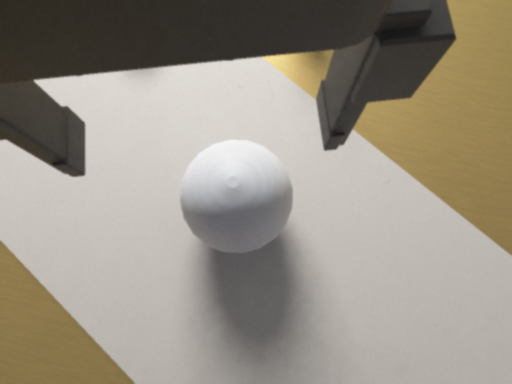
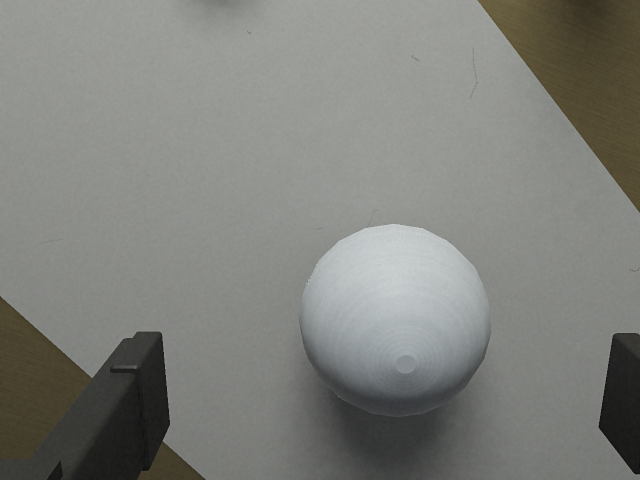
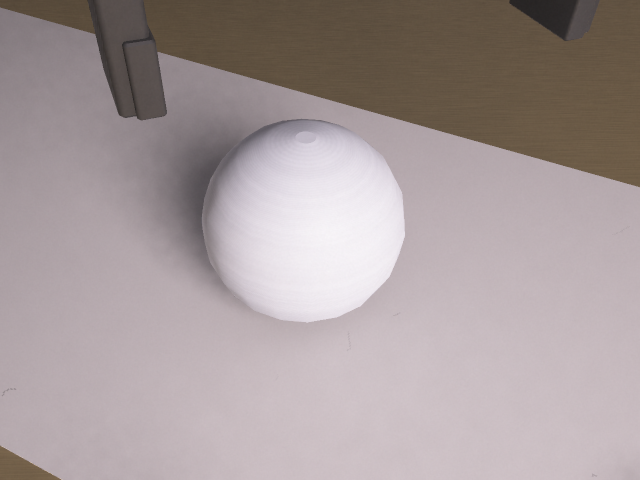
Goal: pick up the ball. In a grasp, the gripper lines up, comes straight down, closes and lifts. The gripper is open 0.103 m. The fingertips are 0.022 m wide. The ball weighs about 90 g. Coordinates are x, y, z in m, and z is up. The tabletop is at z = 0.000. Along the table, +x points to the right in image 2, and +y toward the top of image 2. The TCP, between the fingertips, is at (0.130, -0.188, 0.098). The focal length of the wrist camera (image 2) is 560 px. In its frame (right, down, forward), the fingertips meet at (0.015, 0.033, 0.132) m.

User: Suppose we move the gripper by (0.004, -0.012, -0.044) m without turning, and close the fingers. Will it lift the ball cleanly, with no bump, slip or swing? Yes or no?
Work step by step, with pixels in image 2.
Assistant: Open fingertips: (220, 341) and (547, 342)
Their height above the table: 0.054 m
Way in: clear.
The fingers overlap it by 0.012 m from their tips.
They meet a corner or a slope.
That's too steep for friction to hold.
Answer: No
